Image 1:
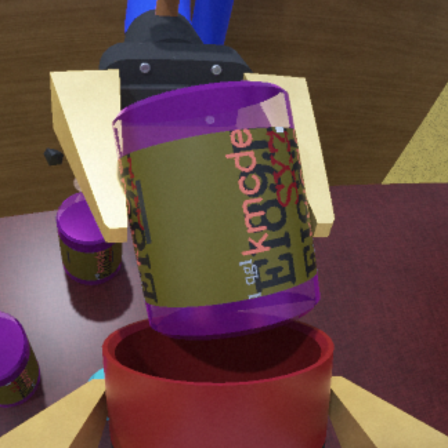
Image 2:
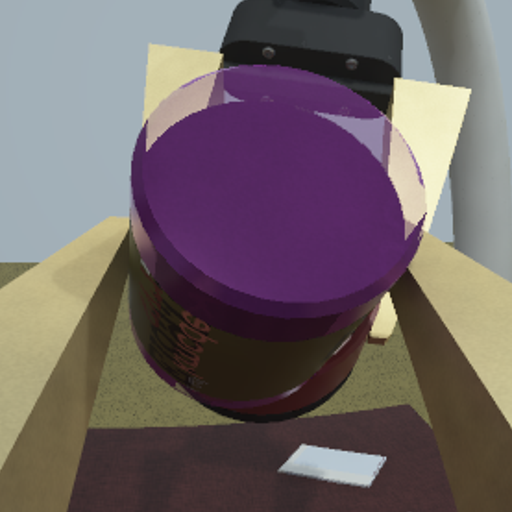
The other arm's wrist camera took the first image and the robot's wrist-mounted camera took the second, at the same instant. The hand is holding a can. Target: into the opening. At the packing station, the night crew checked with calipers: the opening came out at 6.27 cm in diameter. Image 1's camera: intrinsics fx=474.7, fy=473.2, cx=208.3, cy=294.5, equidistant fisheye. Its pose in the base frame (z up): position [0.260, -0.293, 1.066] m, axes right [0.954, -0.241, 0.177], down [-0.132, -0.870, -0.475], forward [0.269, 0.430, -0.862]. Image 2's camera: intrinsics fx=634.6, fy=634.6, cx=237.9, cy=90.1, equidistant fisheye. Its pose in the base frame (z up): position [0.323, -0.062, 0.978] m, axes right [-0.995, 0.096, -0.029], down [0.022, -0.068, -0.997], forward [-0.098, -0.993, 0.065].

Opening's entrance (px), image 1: (217, 339)
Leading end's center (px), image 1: (235, 312)
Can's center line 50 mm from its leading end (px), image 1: (209, 162)
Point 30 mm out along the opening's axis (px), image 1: (217, 241)
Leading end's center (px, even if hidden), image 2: (232, 310)
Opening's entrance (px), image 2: (264, 274)
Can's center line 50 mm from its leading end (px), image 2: (267, 222)
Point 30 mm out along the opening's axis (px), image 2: (267, 219)
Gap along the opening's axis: 4.5 mm
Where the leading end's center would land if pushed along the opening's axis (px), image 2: (233, 317)
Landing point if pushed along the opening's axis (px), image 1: (235, 325)
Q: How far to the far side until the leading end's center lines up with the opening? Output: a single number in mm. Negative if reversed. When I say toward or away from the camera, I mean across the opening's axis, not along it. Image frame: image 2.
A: +14.0
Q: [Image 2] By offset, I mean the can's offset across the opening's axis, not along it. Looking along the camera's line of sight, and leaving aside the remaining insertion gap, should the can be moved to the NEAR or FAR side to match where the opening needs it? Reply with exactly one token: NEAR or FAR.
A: FAR
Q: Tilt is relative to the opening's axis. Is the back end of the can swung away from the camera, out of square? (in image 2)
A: No
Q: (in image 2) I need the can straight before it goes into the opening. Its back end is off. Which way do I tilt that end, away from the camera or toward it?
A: Away from the camera.
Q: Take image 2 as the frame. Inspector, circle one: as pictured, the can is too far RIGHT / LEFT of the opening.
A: Left
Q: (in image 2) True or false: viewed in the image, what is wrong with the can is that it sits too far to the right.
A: False
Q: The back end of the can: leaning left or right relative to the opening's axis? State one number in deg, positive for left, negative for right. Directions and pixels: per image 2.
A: -9
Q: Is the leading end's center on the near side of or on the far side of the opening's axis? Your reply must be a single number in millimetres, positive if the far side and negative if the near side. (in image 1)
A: +15.6
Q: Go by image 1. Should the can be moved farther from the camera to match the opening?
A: No
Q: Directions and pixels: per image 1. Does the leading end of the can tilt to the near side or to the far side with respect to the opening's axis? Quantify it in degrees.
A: 0 degrees
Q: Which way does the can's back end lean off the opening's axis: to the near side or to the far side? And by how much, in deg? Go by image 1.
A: 0 degrees
